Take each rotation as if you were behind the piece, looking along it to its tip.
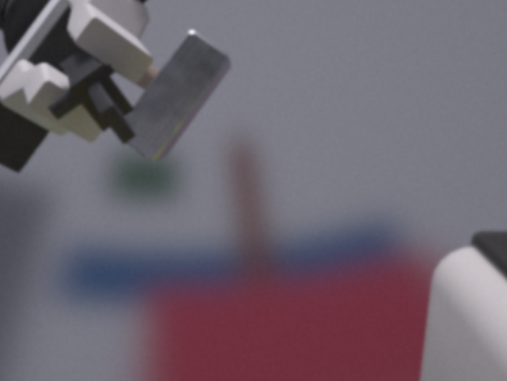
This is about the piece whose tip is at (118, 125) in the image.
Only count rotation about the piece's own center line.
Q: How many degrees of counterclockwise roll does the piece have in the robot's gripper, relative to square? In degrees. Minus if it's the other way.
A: 19
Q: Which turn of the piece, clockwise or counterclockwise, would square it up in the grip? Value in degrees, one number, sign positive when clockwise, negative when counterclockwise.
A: 19
